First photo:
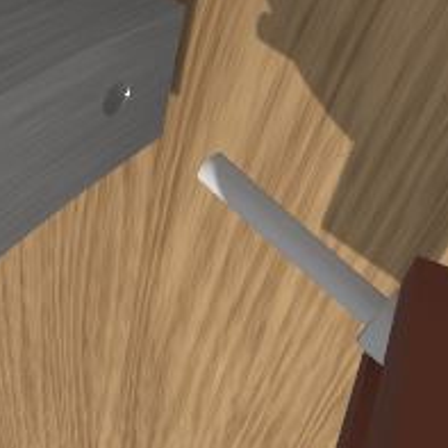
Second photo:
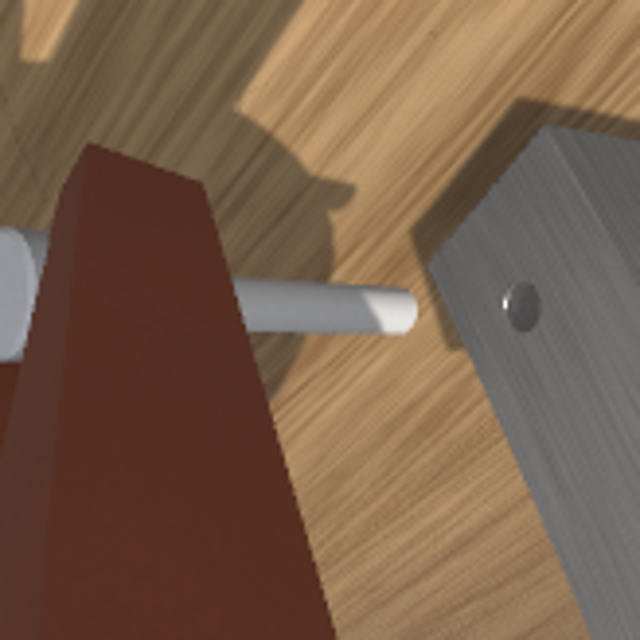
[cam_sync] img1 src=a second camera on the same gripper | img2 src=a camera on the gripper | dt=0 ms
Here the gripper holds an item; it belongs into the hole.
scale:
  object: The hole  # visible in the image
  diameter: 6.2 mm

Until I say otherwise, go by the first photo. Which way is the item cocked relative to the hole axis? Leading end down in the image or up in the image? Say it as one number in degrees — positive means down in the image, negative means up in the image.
-12

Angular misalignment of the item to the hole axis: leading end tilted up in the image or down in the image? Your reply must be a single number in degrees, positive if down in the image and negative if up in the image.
-12

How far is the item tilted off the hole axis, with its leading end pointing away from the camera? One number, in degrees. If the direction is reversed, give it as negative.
-1
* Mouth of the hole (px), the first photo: (116, 98)
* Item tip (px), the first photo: (209, 165)
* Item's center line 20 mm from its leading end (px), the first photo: (302, 247)
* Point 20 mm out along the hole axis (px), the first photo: (208, 148)
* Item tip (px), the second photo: (398, 310)
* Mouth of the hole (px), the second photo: (522, 307)
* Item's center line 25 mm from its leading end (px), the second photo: (236, 304)
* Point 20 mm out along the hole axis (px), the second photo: (400, 303)
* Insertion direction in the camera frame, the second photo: [0.87, 0.05, 0.48]
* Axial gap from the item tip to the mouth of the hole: 22.0 mm
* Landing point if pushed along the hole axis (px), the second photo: (534, 313)
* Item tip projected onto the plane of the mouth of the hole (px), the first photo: (107, 110)
